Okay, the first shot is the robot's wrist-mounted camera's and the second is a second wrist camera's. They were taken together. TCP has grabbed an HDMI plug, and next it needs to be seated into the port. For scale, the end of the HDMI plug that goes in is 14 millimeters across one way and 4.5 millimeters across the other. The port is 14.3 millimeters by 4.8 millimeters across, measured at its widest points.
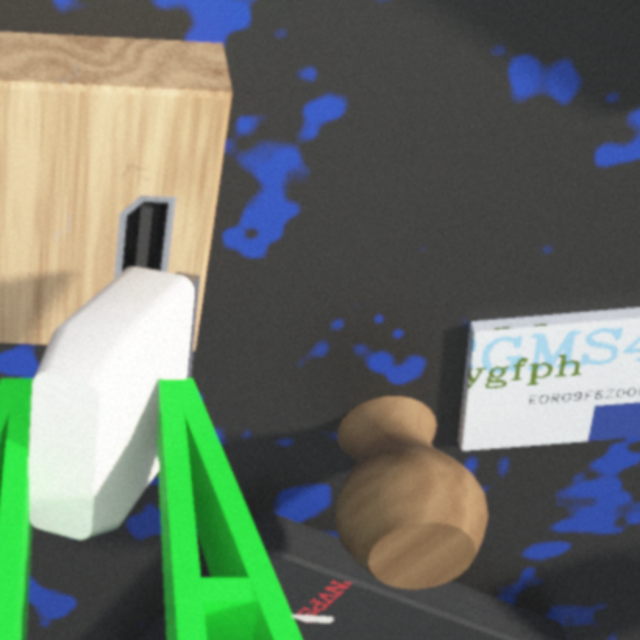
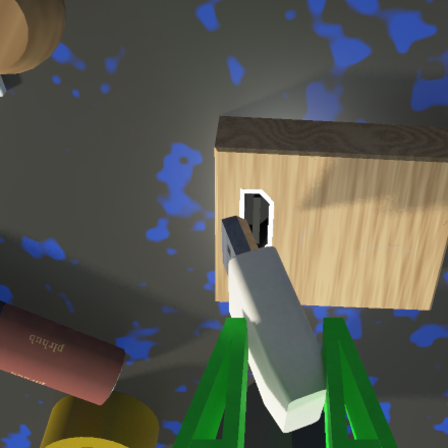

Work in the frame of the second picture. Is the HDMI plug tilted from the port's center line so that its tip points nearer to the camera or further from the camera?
Nearer
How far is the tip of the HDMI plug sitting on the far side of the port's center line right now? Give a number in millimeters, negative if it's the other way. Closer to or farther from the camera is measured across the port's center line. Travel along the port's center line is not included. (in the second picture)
-3.8
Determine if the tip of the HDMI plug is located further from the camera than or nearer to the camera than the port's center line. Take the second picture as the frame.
Nearer
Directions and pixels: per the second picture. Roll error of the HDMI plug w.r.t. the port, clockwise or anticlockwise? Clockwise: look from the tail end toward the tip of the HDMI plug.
Anticlockwise
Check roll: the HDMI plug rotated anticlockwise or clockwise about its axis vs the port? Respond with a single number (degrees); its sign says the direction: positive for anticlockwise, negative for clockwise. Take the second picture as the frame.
+3
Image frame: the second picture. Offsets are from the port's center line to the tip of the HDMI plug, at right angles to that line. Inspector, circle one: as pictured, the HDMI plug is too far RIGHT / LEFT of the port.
Left
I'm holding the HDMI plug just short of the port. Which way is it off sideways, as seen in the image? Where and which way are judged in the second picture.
Left.
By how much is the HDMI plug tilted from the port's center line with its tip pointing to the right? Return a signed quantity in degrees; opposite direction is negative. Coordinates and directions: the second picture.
-23
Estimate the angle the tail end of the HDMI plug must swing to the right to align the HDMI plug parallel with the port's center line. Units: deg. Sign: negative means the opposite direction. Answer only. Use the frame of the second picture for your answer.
-23
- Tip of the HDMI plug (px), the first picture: (176, 328)
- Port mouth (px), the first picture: (143, 250)
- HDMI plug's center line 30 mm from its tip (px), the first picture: (79, 438)
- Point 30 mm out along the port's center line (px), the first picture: (153, 435)
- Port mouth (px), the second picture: (256, 223)
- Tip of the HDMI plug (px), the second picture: (233, 237)
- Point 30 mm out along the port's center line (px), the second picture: (249, 338)
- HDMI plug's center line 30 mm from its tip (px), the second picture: (295, 389)
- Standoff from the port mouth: 9.4 mm
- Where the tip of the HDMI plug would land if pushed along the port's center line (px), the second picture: (236, 206)
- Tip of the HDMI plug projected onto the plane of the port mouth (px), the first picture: (172, 277)
